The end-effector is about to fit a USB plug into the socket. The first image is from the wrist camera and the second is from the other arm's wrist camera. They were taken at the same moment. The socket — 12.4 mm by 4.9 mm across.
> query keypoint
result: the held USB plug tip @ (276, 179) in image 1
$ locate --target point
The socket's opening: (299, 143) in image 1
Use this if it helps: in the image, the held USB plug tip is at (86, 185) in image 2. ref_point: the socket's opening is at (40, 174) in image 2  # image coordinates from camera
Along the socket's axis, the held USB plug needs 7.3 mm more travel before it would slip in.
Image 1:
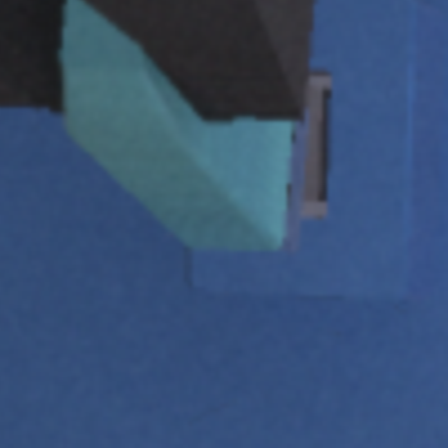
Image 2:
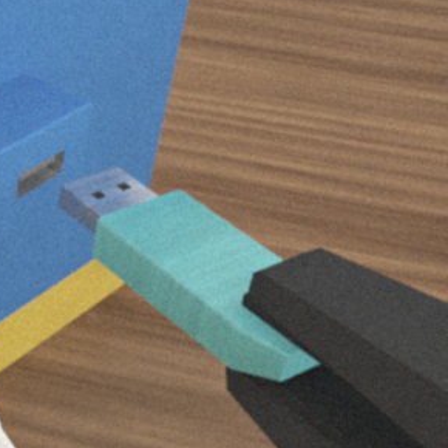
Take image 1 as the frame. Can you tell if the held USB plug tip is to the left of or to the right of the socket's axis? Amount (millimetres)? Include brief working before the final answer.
Tip at (276, 179), socket at (299, 143)
Gap along the axis ≈ 7.3 mm
Pushed straight in, it lands at (297, 181)
Its miss has a component of 3.3 px to the left
Scale that way ≈ 12.0 px/mm
Offset = 3.3 / 12.0 = 0.3 mm
So: left, 0.3 mm
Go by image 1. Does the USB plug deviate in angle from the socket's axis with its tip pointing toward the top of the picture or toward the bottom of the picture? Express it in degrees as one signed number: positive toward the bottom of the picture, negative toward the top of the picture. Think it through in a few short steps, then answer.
Tip at (276, 179)
10 mm back along its center line: (249, 145)
If it were straight, that would be at (246, 176)
The difference has a component of 31.1 px toward the top of the picture
At about 13.1 px/mm, that's 31.1 / 13.1 = 2.4 mm
Its rear end leans asin(2.4 / 10) = 14° that way, so its tip points toward the bottom of the picture
So: 14
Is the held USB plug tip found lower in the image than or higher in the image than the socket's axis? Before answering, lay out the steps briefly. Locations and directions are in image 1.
Tip at (276, 179), socket at (299, 143)
Gap along the axis ≈ 7.3 mm
Pushed straight in, it lands at (297, 181)
Its miss has a component of 38.2 px toward the bottom of the picture
Scale that way ≈ 12.05 px/mm
Offset = 38.2 / 12.05 = 3.2 mm
So: lower
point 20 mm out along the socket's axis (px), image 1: (240, 133)
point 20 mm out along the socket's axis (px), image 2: (139, 225)
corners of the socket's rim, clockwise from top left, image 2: (18, 175), (65, 149), (61, 173), (15, 199)
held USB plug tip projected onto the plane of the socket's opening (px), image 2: (52, 168)
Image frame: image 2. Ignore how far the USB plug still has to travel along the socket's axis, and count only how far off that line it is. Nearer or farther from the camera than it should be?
farther
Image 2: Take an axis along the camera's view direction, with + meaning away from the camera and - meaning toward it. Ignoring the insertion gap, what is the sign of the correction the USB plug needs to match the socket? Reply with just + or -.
-
